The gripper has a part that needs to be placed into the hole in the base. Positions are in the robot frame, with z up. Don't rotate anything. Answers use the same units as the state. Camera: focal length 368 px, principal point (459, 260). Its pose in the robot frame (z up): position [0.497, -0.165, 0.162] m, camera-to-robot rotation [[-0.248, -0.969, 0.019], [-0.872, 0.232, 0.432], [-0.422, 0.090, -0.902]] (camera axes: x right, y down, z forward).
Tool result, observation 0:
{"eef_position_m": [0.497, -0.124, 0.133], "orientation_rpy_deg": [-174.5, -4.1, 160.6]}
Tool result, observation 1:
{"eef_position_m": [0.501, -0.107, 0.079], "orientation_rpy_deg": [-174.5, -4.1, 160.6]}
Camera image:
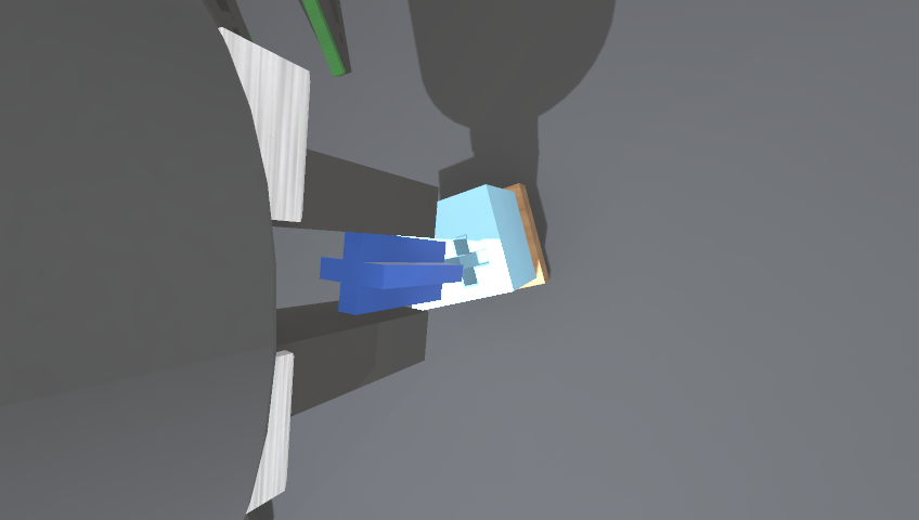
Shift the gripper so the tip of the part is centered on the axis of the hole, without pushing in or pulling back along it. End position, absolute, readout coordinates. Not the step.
[0.502, -0.103, 0.079]
